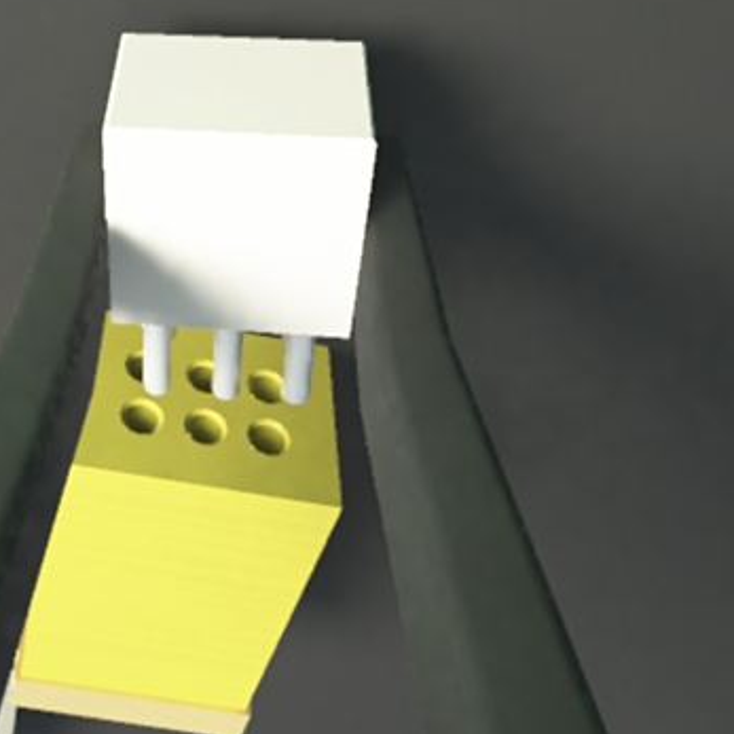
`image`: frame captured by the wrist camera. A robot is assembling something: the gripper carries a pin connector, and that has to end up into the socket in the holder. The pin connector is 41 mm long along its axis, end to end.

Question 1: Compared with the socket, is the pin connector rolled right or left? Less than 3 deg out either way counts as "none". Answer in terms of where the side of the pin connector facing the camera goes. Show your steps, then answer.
Across its leading end, its midline runs from (151, 358) to (304, 367)
Matched to the socket, that would run from (151, 359) to (304, 366)
So it's rolled about 2° left
Answer: none

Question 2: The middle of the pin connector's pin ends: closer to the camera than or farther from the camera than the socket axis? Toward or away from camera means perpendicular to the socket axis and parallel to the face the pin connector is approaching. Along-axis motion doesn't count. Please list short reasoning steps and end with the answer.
Leading end at (227, 363), socket at (205, 401)
Gap along the axis ≈ 10.6 mm
Pushed straight in, it lands at (209, 417)
Its miss has a component of 14.2 px closer to the camera
Scale that way ≈ 6.21 px/mm
Offset = 14.2 / 6.21 = 2.3 mm
Answer: Closer

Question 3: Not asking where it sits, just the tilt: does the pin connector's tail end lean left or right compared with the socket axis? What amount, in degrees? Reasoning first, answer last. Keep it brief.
Leading end at (227, 363)
30 mm back along its center line: (236, 167)
If it were straight, that would be at (289, 174)
The difference has a component of 52.4 px left
At about 9.74 px/mm, that's 52.4 / 9.74 = 5.4 mm
Its tail end leans asin(5.4 / 30) = 10° that way, so its leading end points right
Answer: Left, 10 deg

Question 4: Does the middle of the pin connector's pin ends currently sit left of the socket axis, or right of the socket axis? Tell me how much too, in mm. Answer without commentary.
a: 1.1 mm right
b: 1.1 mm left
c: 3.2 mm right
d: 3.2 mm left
a

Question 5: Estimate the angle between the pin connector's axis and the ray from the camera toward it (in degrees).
42 deg

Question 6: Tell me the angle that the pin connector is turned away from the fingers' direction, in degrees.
90 deg

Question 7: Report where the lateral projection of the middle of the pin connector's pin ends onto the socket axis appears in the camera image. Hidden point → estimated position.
(223, 346)

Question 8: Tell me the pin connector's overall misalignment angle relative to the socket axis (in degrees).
10 deg
